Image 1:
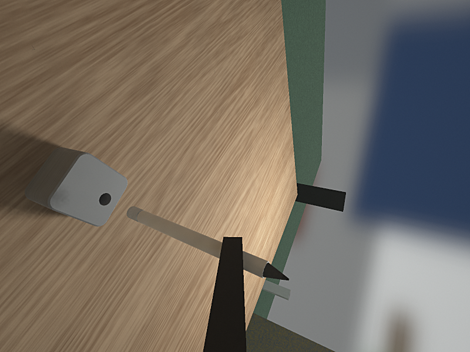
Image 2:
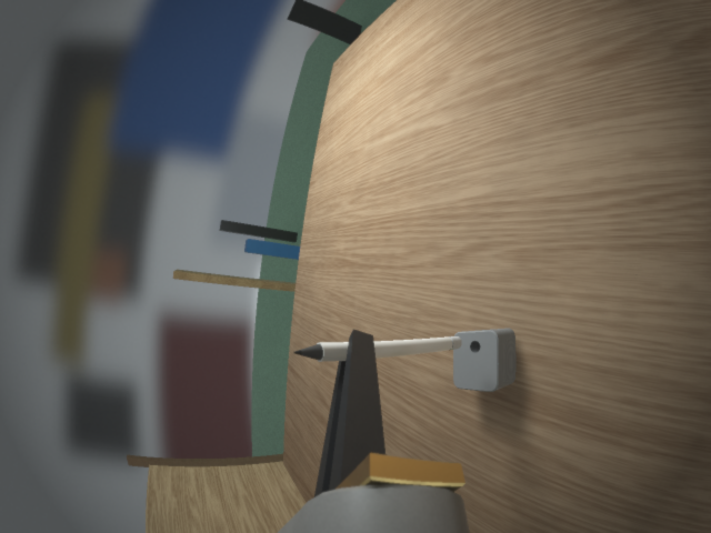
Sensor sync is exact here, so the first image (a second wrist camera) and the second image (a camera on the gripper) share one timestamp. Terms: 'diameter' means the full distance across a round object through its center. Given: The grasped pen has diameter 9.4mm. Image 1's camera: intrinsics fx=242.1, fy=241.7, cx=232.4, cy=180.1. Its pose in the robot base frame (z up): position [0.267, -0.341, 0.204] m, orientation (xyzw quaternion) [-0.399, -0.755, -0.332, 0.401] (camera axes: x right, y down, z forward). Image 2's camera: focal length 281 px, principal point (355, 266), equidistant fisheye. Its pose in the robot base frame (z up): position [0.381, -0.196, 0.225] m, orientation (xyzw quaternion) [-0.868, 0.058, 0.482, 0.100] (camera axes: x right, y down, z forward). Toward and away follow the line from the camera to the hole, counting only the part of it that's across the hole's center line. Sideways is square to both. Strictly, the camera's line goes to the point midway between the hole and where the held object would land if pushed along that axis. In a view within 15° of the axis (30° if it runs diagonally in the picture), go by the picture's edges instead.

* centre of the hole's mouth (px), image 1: (105, 199)
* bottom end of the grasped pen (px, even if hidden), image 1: (131, 211)
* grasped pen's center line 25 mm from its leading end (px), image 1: (154, 221)
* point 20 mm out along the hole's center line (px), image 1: (122, 205)
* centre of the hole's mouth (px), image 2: (475, 346)
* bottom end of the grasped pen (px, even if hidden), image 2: (457, 342)
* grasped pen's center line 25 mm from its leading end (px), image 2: (436, 344)
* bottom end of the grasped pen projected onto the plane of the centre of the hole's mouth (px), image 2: (476, 340)
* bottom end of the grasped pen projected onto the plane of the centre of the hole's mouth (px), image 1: (109, 204)

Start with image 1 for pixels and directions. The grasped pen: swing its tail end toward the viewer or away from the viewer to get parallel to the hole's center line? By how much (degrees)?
0°

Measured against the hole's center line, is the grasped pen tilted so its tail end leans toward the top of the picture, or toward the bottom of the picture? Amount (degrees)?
3° down

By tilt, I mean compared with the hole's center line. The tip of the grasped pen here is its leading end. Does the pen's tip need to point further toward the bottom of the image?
Yes

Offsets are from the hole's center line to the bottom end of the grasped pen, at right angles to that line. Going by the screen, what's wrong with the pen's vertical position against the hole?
It's low

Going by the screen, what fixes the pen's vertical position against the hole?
Bring it higher

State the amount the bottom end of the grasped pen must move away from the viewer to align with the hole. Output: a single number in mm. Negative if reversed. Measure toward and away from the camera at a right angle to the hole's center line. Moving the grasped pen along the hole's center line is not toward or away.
-5

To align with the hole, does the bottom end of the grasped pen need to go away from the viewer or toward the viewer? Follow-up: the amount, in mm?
5 mm toward
